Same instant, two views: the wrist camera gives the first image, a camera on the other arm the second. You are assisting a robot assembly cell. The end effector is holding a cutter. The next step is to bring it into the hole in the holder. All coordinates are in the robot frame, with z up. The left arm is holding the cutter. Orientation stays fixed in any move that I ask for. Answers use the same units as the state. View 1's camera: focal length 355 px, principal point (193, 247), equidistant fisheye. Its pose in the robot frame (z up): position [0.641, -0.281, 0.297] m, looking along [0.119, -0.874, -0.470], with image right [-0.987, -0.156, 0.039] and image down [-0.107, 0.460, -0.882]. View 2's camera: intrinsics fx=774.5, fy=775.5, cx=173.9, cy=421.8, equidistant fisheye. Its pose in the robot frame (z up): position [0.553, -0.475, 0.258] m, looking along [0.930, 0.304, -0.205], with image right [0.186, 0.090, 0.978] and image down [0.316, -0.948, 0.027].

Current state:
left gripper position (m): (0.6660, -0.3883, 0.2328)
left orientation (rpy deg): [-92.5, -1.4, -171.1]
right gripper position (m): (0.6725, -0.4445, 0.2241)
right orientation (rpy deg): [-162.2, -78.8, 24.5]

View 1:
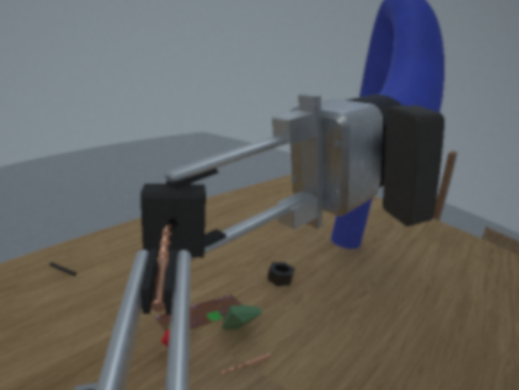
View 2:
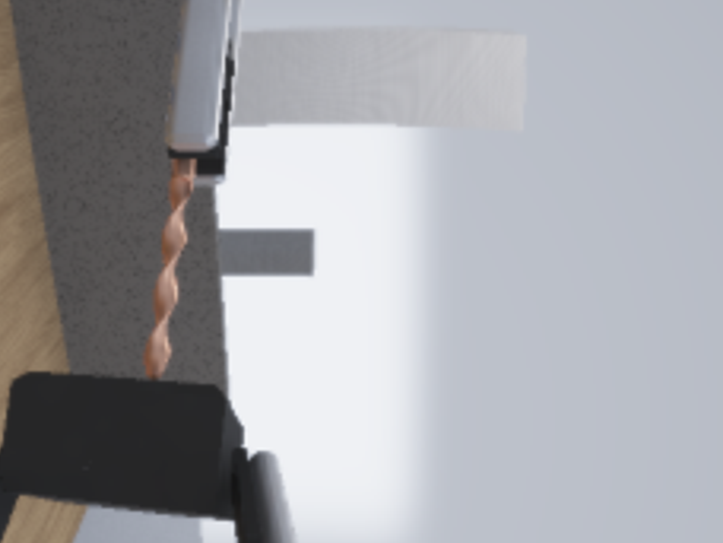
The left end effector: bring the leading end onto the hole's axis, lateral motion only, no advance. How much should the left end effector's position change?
(-0.0019, -0.0003, 0.0007)
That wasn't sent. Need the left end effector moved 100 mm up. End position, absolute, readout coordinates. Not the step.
(0.6660, -0.3883, 0.3328)
